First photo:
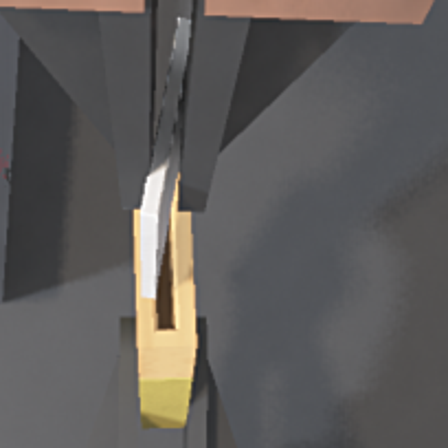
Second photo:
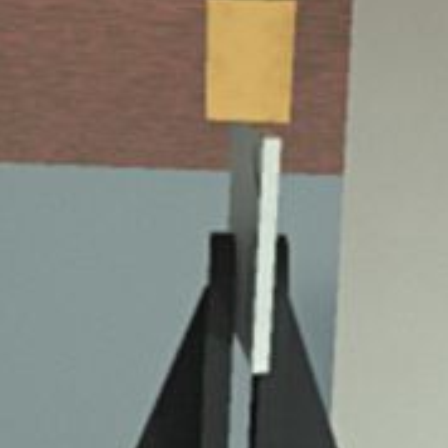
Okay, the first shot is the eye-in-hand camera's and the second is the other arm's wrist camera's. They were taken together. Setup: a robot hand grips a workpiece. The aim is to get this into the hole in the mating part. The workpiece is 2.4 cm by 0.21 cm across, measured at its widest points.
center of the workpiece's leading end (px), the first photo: (162, 224)
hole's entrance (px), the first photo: (163, 257)
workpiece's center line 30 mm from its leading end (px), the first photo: (167, 125)
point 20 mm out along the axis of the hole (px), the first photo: (165, 184)
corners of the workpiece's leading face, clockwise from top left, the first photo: (169, 149), (182, 151), (154, 299), (141, 296)
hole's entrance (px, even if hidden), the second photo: (253, 85)
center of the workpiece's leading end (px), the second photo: (254, 123)
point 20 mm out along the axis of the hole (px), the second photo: (248, 224)
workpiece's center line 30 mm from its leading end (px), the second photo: (244, 327)
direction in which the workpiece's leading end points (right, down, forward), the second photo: [0.04, -0.95, -0.29]
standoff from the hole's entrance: 5.9 mm
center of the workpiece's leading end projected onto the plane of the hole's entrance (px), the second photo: (256, 80)
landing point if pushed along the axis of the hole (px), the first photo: (161, 244)
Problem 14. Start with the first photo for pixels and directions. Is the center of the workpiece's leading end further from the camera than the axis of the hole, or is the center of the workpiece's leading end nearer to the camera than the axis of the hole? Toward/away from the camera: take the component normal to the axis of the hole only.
further
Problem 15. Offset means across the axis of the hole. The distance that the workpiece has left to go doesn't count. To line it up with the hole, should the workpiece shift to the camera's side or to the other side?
the camera's side
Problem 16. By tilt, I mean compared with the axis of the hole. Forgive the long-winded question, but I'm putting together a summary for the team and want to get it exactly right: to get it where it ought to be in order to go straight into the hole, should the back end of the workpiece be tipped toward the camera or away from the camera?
Away
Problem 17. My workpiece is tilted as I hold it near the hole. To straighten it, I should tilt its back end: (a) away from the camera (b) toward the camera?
a
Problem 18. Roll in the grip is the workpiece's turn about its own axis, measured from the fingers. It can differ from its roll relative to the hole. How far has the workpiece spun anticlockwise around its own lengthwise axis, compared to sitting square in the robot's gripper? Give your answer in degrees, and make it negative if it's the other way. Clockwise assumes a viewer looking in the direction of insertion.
-7.6
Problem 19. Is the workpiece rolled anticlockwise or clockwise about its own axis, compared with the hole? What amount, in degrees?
clockwise, 12.6°
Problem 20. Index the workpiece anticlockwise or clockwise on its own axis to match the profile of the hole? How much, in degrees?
anticlockwise, 12.6°
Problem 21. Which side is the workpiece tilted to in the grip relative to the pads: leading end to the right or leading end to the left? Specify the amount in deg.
0.0°
